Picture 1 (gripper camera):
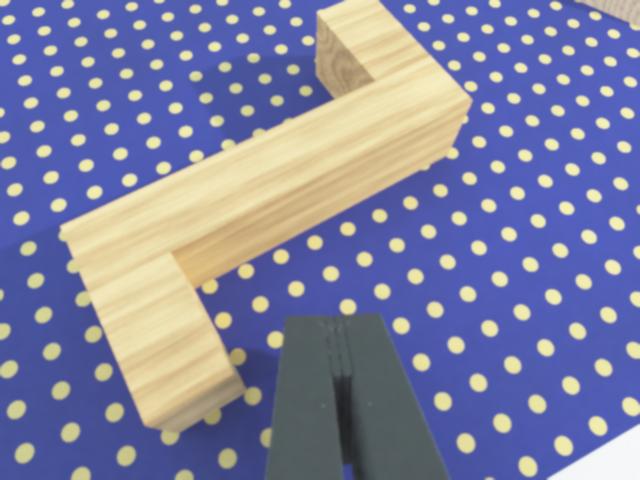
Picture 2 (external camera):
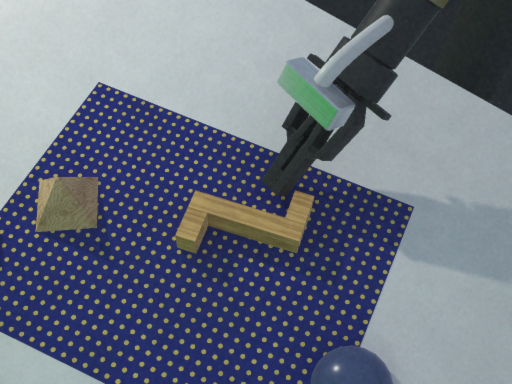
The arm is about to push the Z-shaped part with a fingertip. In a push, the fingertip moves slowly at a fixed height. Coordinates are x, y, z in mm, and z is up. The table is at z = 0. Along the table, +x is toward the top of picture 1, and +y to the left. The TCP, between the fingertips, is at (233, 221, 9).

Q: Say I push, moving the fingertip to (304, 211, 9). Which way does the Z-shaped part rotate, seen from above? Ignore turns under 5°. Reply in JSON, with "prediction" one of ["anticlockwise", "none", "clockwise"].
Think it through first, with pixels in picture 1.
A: The push goes from (333, 356) to (362, 116).
In picture 1, it goes mostly up.
The center of mass is at (285, 184). Projected to the push's height, it's at (285, 190).
The push's line passes right of the center of mass.
Pushing up, right of the center of mass, turns it counterclockwise.
Answer: {"prediction": "anticlockwise"}

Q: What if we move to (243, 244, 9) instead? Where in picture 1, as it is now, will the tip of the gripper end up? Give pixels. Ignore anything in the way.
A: (236, 313)

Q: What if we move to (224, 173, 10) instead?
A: (539, 395)

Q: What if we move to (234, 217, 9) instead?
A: (350, 352)
